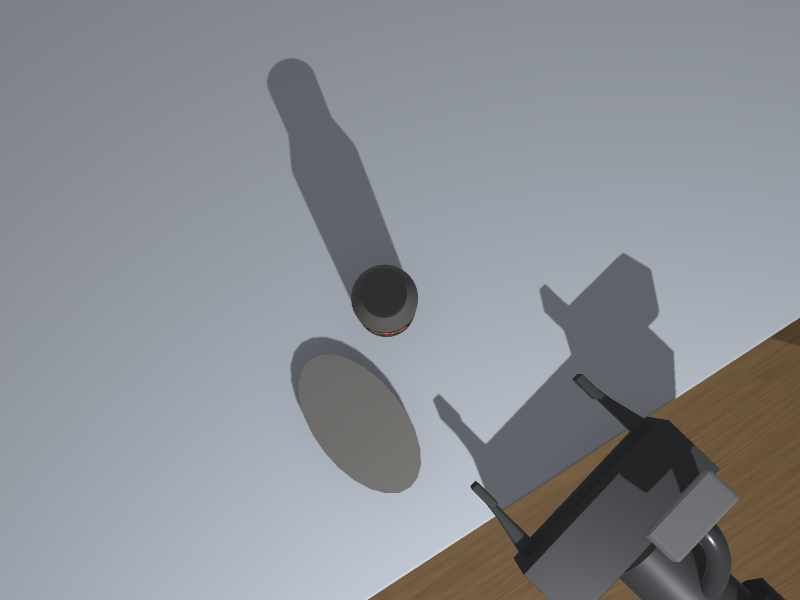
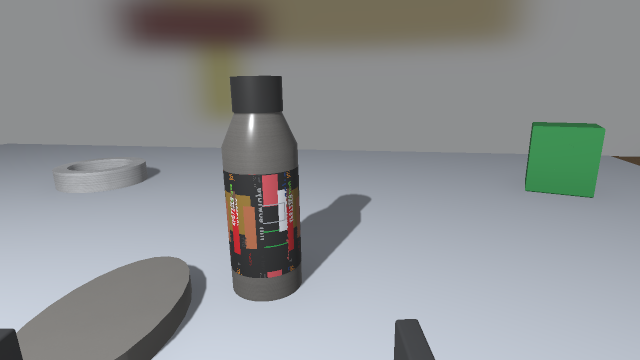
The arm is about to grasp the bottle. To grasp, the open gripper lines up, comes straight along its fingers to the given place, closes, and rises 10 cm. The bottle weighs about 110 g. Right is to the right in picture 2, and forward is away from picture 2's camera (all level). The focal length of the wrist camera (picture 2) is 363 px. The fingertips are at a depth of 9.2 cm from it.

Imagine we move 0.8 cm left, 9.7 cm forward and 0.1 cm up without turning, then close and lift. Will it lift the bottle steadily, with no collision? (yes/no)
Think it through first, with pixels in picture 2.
Open fingertips: [157, 216] and [341, 212]
Their height above the table: 5.6 cm
Way in: clear.
Between the pads: nothing. They close 0.8 cm short of it.
Answer: no
